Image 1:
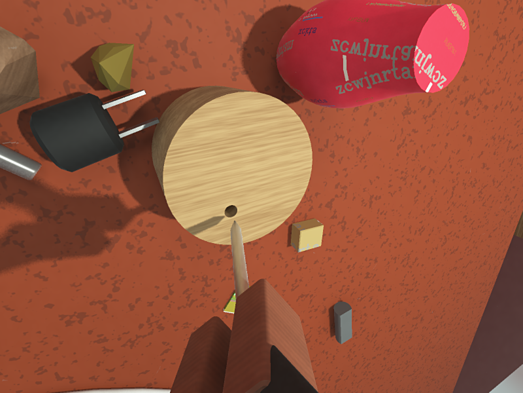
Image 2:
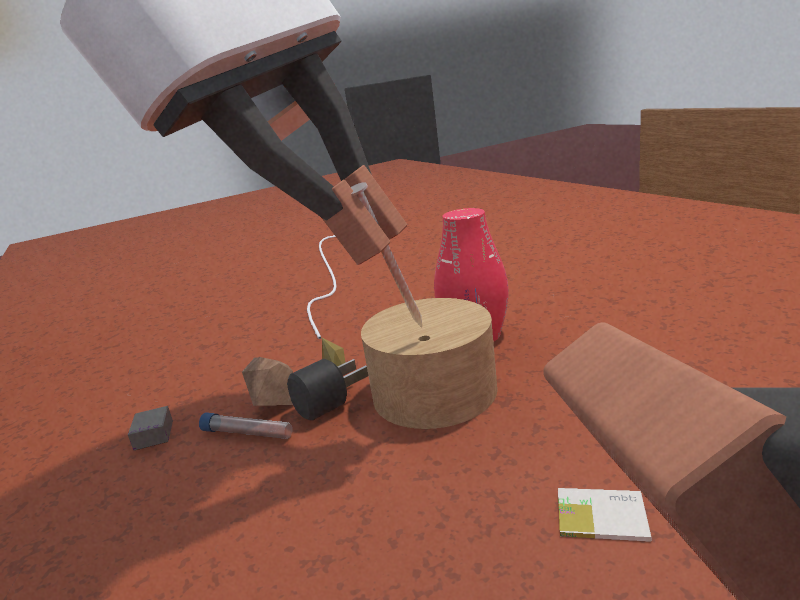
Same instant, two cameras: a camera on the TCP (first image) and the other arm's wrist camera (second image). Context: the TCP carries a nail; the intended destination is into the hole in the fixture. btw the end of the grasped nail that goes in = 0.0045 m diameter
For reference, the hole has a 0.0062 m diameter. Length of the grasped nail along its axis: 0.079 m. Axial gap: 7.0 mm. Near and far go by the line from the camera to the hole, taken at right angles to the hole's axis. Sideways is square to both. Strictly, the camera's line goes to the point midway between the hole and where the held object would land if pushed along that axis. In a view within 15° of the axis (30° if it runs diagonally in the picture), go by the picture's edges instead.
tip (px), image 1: [234, 221]
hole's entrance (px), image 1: [231, 211]
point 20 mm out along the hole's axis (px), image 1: [248, 233]
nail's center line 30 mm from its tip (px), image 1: [240, 270]
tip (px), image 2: [422, 327]
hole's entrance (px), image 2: [424, 338]
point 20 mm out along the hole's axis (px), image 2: [419, 302]
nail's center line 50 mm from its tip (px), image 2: [382, 244]
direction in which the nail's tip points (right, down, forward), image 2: [0.38, 0.78, 0.50]
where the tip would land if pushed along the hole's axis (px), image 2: [423, 339]
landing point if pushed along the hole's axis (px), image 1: [229, 214]
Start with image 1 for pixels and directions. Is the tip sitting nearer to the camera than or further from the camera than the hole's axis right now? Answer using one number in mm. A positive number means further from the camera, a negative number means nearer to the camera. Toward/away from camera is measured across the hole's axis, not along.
0.6
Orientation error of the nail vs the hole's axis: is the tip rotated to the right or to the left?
right
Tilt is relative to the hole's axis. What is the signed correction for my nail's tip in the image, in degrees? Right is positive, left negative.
-17°
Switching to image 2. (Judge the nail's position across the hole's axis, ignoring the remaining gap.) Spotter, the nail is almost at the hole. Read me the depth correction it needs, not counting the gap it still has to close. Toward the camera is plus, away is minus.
-1.4 mm
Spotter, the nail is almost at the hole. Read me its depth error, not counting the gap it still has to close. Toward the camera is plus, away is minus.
+1.4 mm
